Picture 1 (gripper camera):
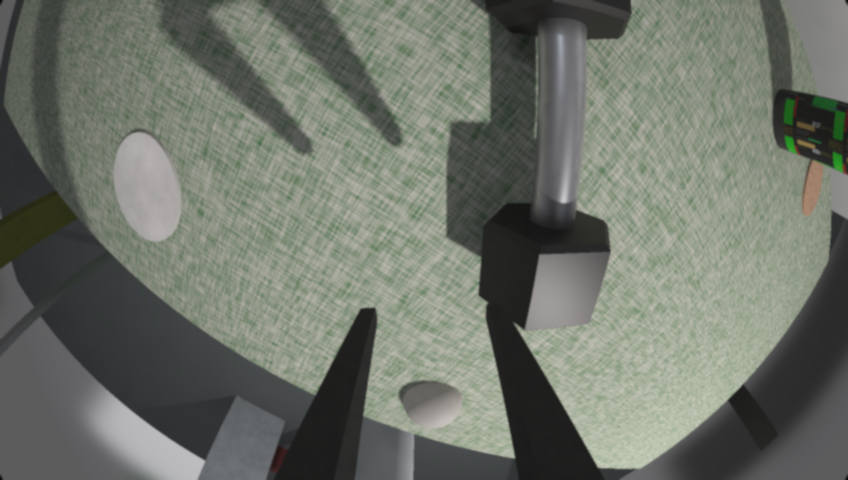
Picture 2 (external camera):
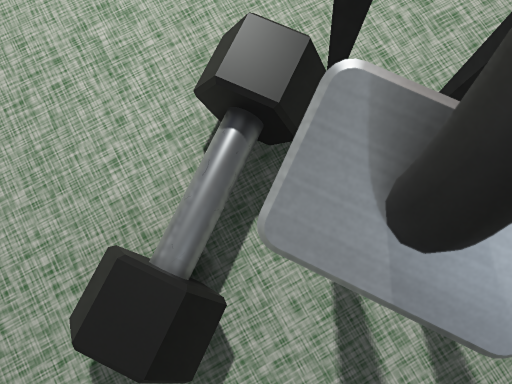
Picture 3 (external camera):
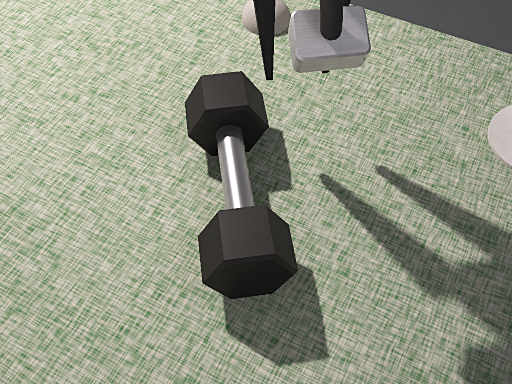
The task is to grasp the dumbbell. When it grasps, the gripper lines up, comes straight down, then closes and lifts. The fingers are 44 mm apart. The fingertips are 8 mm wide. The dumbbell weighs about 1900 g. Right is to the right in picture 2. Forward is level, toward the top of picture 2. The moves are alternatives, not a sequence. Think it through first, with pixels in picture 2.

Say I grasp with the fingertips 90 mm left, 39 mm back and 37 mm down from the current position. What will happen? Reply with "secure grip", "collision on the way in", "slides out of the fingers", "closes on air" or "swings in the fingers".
Open fingertips: [170, 174] and [241, 205]
Their height above the table: 39 mm
Way in: clear.
The fingers overlap it by 5 mm from their tips.
They meet a corner or a slope.
That's too steep for friction to hold.
Answer: slides out of the fingers

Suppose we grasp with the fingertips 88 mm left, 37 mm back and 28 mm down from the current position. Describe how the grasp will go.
Open fingertips: [170, 167] and [244, 199]
Their height above the table: 48 mm
Way in: clear.
Between the pads: nothing. They close 4 mm short of it.
Answer: The fingers miss it, and close on air.
